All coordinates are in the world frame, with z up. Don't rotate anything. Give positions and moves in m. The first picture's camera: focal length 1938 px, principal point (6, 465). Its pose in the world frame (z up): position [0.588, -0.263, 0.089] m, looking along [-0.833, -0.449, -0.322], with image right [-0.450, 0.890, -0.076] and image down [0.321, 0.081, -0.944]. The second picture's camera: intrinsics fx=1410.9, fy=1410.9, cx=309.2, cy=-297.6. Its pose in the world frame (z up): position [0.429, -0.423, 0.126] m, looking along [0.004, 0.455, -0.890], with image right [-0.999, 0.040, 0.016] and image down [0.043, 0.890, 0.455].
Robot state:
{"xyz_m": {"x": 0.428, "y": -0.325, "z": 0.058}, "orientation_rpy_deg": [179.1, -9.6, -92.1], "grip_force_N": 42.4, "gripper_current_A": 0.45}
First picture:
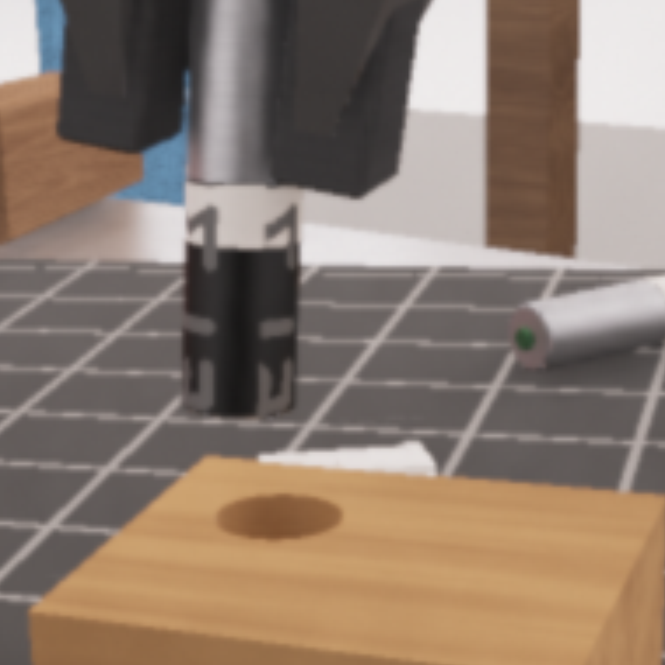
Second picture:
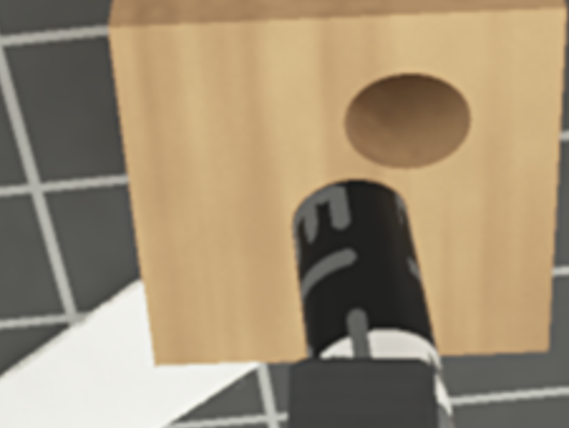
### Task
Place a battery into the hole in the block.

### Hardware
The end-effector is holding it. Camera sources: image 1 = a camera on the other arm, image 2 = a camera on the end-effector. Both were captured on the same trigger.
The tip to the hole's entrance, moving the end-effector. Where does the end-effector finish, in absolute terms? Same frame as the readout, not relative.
{"x": 0.422, "y": -0.324, "z": 0.045}
